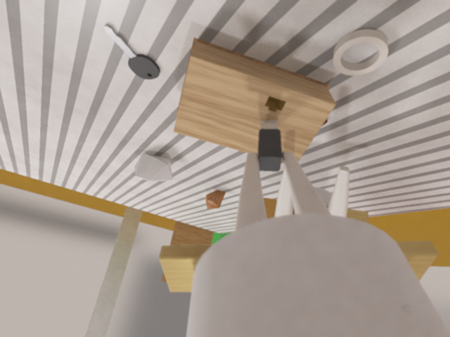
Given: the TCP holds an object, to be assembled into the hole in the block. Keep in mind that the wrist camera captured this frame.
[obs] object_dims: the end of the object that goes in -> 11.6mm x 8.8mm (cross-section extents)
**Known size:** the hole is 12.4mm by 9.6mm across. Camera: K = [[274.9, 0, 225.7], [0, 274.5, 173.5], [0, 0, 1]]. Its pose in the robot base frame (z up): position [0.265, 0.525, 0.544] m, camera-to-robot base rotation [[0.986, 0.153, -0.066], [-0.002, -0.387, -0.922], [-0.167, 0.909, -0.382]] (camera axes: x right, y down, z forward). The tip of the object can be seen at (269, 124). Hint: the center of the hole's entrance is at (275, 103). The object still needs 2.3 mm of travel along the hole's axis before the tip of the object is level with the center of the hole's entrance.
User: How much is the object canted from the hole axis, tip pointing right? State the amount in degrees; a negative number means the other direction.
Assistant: 3.9

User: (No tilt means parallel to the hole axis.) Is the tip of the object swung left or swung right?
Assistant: It's swung right.

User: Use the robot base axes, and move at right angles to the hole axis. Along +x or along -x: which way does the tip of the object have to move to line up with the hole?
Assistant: +x

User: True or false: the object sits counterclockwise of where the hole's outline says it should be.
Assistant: True.

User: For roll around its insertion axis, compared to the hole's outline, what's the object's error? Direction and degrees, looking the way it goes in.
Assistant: Counterclockwise 20.6°

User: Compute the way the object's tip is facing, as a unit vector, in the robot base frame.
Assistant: [-0.03, -0.45, -0.89]

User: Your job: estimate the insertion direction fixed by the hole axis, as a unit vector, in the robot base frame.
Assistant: [-0.12, -0.42, -0.90]

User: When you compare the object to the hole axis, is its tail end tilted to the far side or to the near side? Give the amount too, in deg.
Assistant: 3.4 deg to the near side

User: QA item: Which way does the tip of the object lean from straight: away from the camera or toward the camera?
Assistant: The tip leans 3.4° away from the camera.

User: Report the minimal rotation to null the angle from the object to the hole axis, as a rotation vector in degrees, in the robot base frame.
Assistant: [2, 4, -2]

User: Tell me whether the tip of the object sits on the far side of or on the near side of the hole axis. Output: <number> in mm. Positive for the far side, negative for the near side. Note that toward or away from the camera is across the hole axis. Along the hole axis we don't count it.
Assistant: 13.6
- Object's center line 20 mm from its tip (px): (269, 140)
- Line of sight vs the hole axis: 28.8 deg
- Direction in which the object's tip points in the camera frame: [0.12, -0.64, 0.76]
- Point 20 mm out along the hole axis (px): (278, 119)
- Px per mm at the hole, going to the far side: 1.4
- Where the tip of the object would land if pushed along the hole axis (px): (269, 122)
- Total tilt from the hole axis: 5.1 deg
